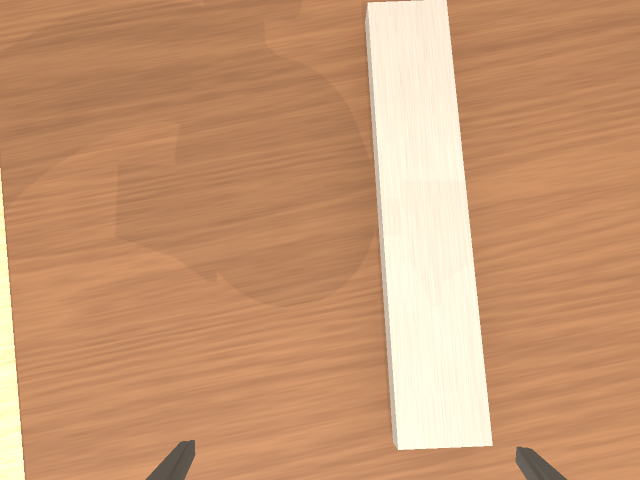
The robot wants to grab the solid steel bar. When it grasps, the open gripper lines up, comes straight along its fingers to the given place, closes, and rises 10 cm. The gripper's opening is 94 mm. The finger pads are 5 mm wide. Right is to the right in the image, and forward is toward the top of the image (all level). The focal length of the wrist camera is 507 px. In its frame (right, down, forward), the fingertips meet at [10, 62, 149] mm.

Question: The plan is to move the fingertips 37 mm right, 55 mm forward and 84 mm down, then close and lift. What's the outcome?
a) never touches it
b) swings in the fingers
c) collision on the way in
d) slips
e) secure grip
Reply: b
